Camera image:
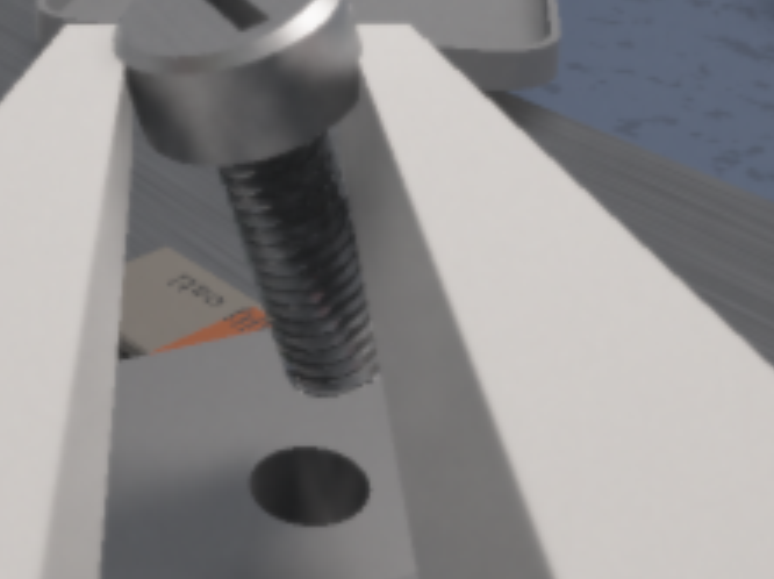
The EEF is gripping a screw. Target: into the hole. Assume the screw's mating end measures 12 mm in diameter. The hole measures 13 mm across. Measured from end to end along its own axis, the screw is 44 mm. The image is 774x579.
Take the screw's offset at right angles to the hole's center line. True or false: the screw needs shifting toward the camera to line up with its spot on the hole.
True
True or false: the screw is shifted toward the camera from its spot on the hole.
False
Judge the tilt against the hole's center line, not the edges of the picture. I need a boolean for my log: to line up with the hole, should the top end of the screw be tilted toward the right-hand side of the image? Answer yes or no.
yes
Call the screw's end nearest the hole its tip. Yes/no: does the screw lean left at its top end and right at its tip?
yes
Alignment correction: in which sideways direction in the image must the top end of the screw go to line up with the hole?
Right
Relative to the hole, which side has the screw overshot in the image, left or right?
Right
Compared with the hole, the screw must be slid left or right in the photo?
Left
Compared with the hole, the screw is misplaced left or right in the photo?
Right
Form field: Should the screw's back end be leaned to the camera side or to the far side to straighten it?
The back end should be leaned 10° to the far side.
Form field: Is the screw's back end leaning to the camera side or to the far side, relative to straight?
The back end leans 10° to the camera side.
